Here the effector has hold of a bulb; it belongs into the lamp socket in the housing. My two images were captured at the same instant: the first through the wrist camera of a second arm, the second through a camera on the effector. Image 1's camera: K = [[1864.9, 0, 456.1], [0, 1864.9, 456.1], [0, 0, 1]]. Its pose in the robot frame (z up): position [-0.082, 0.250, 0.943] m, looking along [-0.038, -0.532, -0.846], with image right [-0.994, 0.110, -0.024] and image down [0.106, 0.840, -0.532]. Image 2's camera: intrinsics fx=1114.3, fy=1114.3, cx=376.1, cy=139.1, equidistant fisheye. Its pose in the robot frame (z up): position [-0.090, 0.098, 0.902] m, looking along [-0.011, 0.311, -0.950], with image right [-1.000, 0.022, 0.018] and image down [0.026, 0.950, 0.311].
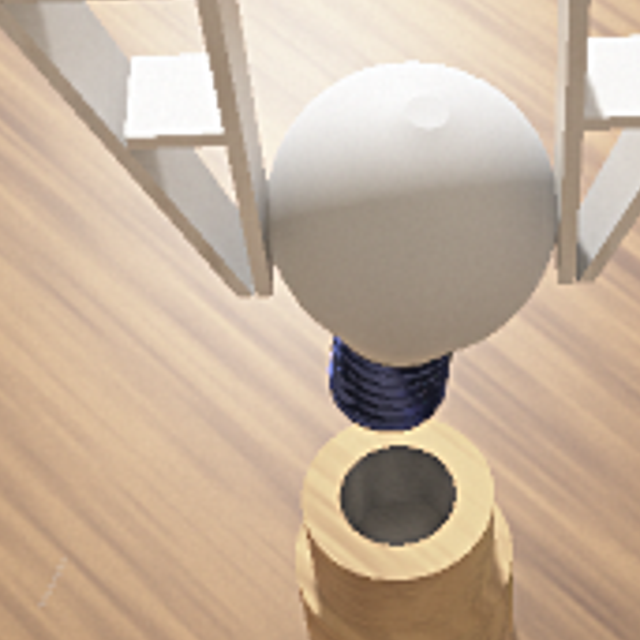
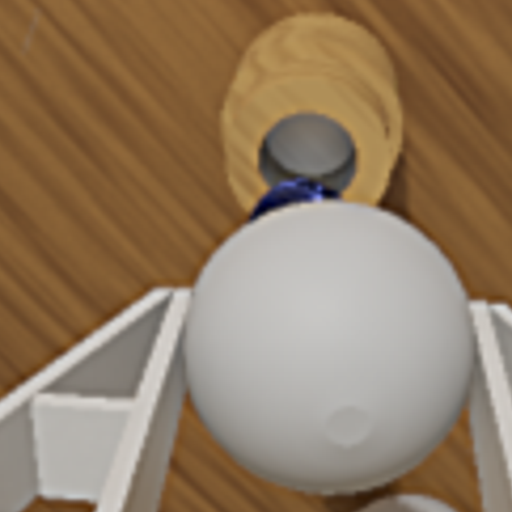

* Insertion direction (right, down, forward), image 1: [0.02, 0.53, 0.85]
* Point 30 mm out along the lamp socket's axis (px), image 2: [296, 256]
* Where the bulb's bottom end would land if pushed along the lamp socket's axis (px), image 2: [307, 162]
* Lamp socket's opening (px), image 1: [397, 494]
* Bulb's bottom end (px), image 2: [299, 227]
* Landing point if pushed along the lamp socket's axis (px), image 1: [397, 497]
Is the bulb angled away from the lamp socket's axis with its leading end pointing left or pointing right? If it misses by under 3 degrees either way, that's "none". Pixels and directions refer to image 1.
Left
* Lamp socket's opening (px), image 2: [307, 160]
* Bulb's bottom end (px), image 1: [386, 386]
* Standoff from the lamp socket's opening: 21.6 mm
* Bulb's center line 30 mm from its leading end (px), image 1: [415, 189]
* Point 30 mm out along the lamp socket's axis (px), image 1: [381, 334]
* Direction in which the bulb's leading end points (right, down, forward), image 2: [-0.16, -0.31, 0.94]
